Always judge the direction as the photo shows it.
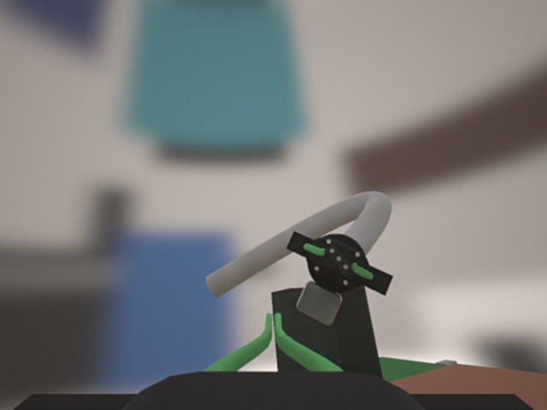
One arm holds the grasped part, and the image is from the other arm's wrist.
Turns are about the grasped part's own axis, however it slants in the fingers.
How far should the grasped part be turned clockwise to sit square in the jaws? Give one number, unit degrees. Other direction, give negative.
-26.1

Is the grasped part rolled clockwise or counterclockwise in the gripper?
Clockwise
